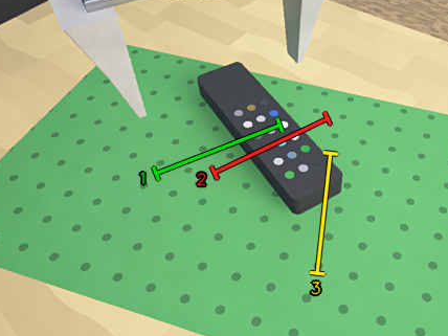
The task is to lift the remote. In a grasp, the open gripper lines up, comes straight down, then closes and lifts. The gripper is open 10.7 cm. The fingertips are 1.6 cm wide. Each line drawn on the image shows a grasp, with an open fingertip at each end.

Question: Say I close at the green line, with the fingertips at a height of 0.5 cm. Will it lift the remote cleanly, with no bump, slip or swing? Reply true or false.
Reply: false
